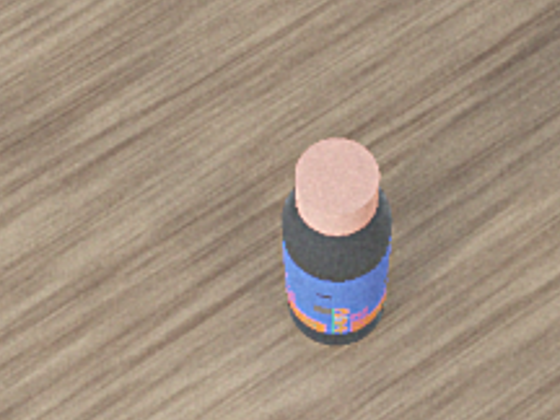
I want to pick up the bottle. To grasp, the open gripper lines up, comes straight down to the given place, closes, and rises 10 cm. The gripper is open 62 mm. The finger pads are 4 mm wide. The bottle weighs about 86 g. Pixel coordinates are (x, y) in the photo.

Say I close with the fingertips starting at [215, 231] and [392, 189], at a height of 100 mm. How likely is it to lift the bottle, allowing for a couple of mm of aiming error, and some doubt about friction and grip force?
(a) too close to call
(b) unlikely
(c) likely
a
